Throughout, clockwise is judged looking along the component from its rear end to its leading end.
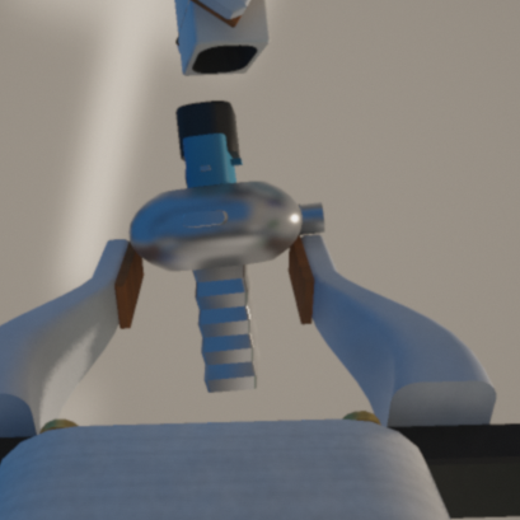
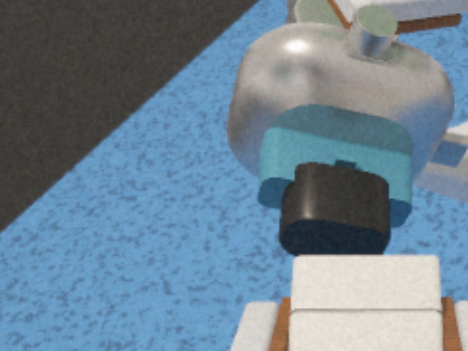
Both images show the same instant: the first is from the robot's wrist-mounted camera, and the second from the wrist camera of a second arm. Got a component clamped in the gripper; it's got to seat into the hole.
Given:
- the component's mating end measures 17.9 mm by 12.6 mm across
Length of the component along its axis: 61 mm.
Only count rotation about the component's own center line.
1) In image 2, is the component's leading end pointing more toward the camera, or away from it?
toward
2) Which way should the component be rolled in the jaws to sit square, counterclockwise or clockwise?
clockwise
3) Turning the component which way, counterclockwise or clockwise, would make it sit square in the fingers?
clockwise
